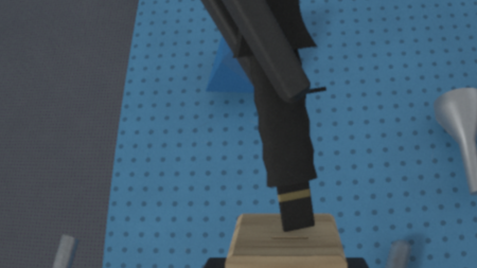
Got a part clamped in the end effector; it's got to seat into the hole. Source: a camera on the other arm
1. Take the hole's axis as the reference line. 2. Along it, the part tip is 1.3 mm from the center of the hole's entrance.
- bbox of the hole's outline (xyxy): [271, 236, 308, 239]
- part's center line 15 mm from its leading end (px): (288,155)
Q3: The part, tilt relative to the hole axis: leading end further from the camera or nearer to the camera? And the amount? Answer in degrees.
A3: 0°
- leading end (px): (299,228)
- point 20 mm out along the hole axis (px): (289,137)
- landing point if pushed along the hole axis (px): (299,235)
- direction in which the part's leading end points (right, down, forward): [0.14, 0.99, 0.00]
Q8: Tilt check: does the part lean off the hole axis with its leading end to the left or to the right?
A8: right
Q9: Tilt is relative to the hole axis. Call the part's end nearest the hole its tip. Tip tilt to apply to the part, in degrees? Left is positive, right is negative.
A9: +8°
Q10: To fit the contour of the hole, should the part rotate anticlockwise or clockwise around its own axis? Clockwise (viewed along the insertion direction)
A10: clockwise
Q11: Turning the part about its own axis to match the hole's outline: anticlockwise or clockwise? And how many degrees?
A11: 12° clockwise
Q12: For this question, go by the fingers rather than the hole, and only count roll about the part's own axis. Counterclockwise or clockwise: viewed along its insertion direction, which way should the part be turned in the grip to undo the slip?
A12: It should be turned counterclockwise in the grip.
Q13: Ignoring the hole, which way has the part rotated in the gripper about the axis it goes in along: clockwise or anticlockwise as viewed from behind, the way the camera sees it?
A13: clockwise
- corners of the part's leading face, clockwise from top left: (282,231), (314,224), (315,226), (284,232)
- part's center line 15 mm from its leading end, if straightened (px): (299,154)
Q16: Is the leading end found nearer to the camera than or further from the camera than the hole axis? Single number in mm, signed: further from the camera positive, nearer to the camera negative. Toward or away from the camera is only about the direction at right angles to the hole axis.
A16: 2
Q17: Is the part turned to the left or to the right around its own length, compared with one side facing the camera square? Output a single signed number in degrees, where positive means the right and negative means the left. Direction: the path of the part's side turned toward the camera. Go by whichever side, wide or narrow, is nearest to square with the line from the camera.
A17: 11
